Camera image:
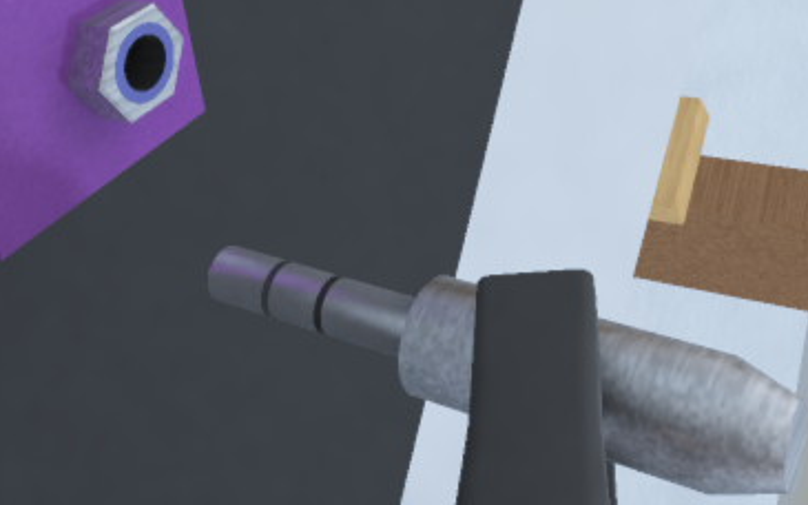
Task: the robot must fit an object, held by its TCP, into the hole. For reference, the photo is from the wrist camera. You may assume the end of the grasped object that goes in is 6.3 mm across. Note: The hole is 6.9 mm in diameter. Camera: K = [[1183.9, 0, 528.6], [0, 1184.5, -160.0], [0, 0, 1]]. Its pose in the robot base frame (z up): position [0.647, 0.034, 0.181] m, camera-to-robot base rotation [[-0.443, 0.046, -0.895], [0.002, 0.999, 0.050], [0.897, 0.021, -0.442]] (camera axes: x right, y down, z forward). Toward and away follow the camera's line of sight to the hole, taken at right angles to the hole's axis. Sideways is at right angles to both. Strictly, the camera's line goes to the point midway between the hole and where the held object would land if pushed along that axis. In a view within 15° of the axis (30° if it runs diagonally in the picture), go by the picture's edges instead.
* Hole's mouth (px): (145, 62)
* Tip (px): (220, 270)
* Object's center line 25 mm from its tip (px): (392, 323)
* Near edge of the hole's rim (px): (125, 57)
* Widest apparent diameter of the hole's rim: 59 px
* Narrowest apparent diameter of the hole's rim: 40 px
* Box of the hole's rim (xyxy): [124, 33, 165, 91]
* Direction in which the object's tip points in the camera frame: [-0.88, -0.06, 0.46]
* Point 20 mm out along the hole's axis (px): (278, 81)
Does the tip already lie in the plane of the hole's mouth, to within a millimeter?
No
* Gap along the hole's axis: 8.5 mm
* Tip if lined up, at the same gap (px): (199, 70)
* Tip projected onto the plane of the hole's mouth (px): (166, 258)
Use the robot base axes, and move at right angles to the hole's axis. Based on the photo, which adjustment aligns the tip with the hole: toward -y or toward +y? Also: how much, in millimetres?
25.1 mm -y
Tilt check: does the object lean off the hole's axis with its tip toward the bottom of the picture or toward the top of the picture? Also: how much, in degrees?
2.8° up
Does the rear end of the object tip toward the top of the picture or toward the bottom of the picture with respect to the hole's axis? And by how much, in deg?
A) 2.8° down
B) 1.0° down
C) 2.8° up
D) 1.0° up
A
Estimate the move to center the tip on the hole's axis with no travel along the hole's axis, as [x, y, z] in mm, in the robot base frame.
[3.0, -25.1, 0.0]
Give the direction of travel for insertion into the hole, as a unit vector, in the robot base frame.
[0.00, 0.00, -1.00]
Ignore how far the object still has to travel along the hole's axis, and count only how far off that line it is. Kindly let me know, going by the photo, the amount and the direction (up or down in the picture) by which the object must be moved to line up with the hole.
Up, 21.9 mm
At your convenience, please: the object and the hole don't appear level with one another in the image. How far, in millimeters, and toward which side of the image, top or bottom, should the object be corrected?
Toward the top, 21.9 mm
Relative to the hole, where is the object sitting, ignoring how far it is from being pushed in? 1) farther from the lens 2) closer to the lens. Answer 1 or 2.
1
